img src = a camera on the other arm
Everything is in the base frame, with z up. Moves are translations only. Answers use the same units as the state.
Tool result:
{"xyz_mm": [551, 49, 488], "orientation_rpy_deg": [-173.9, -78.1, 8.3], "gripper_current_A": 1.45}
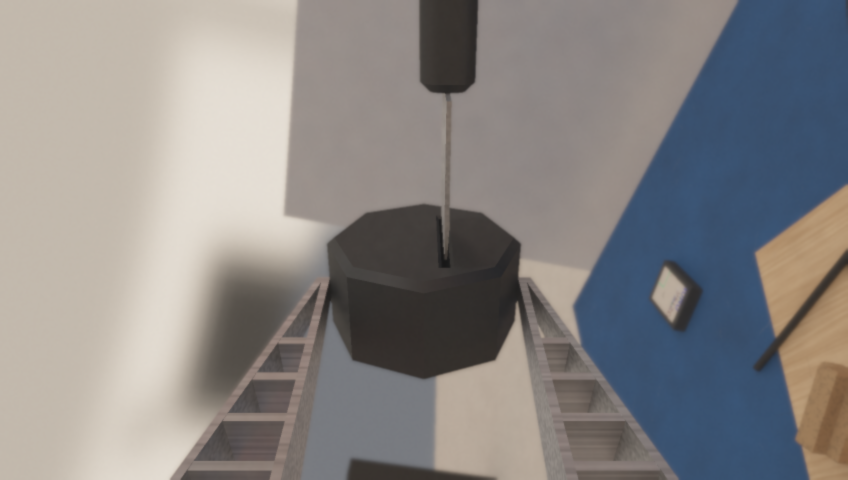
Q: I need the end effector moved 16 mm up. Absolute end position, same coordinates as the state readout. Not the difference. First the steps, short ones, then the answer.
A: Now at [551, 49, 488]
Move by [0, 0, 16]
x: 551 + 0 = 551
y: 49 + 0 = 49
z: 488 + 16 = 504
Answer: [551, 49, 504]

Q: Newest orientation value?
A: [-173.9, -78.1, 8.3]
